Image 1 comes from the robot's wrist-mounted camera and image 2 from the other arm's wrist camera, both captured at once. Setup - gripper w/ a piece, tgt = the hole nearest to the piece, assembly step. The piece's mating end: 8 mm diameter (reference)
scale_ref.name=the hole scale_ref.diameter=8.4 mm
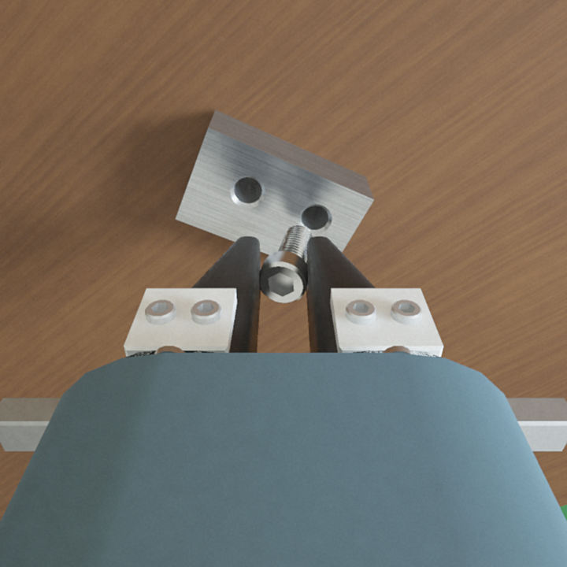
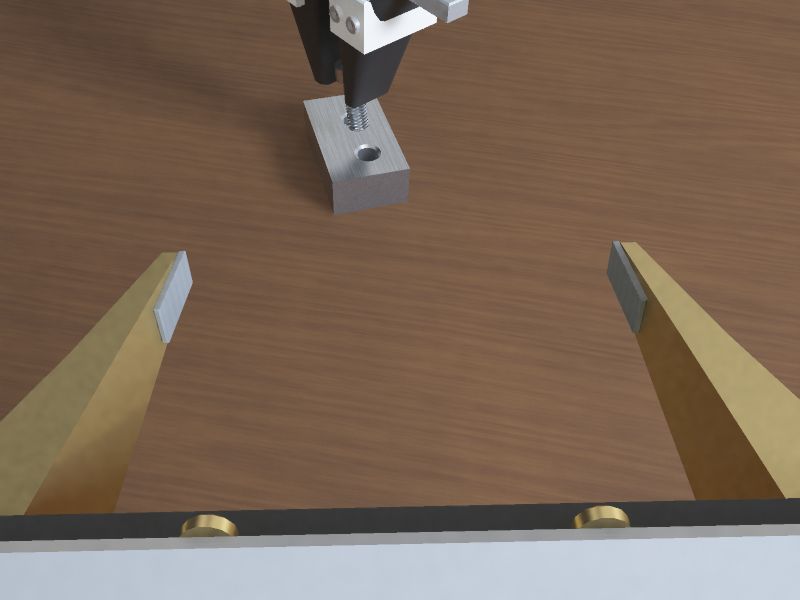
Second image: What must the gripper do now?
Swing the piece's tail end 6° right and 10° towards the camera, pivoting on its tip. Move the piece 4 mm right and 4 mm towards the camera. Then push it straight in.
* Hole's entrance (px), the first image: (314, 219)
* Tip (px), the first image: (299, 235)
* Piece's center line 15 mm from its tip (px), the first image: (289, 262)
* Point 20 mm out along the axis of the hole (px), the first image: (318, 254)
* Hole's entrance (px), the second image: (367, 152)
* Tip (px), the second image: (358, 127)
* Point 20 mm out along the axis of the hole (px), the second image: (368, 110)
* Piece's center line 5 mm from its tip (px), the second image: (357, 115)
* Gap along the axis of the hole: 9 mm
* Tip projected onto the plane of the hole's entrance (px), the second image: (358, 146)
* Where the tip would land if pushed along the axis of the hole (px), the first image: (298, 220)
